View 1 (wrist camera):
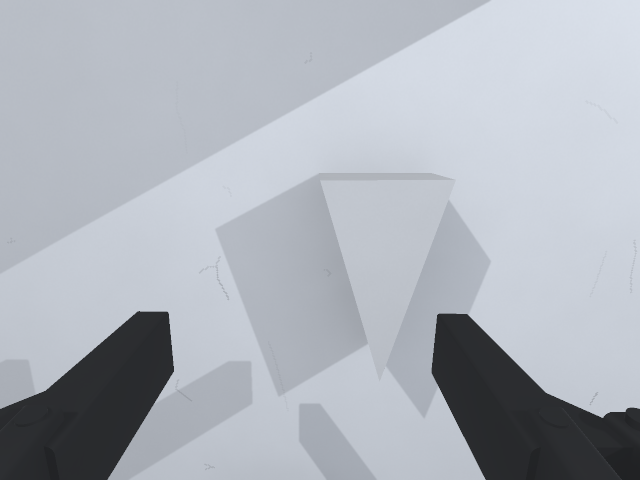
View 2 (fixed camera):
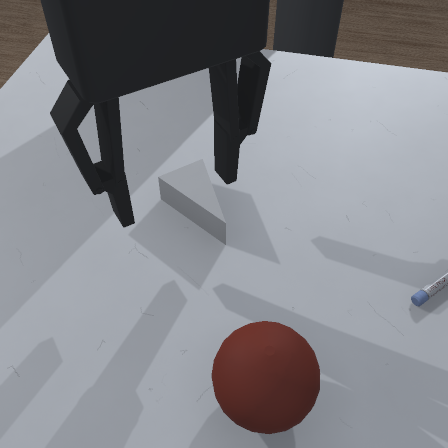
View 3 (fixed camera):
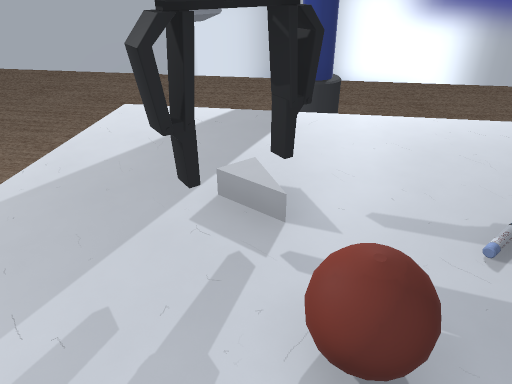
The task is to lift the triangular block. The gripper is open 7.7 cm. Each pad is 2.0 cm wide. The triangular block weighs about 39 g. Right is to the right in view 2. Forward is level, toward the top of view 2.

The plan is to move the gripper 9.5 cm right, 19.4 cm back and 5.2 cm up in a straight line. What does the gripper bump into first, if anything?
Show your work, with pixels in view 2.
Path of the gripper's tip: (176, 195) to (358, 433)
Height above the table: 4.8 cm to 10.0 cm
Nothing is in the way.
Answer: Nothing
